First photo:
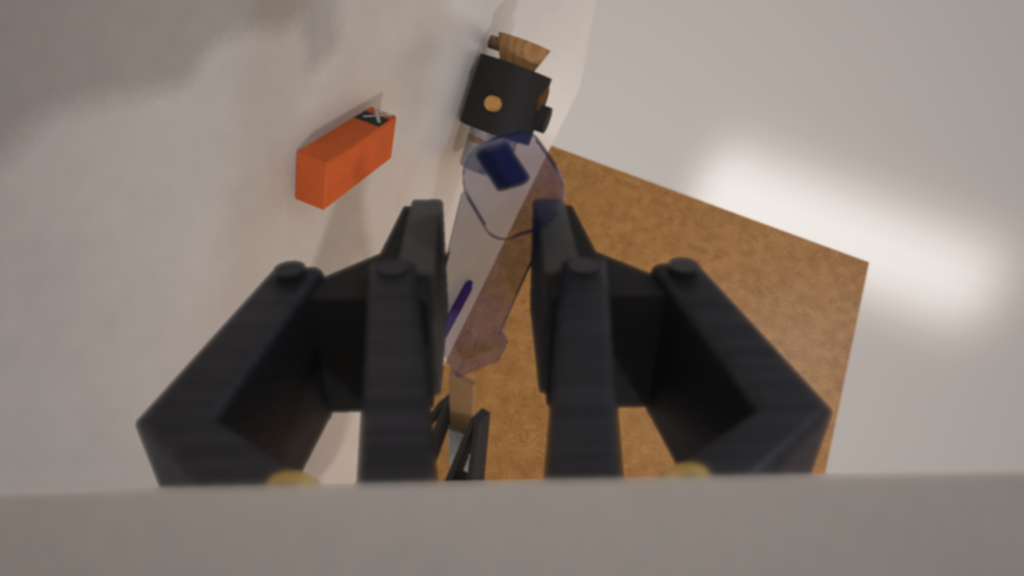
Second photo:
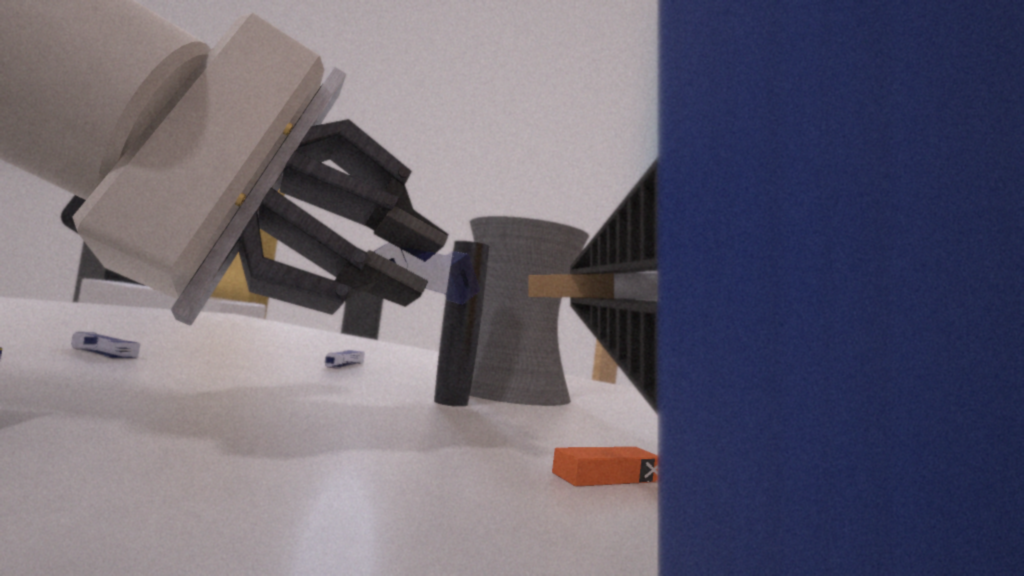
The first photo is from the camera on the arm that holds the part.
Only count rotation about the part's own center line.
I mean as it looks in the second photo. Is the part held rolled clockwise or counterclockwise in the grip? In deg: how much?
clockwise, 27°
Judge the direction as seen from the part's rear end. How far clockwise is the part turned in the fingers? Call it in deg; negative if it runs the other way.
-27
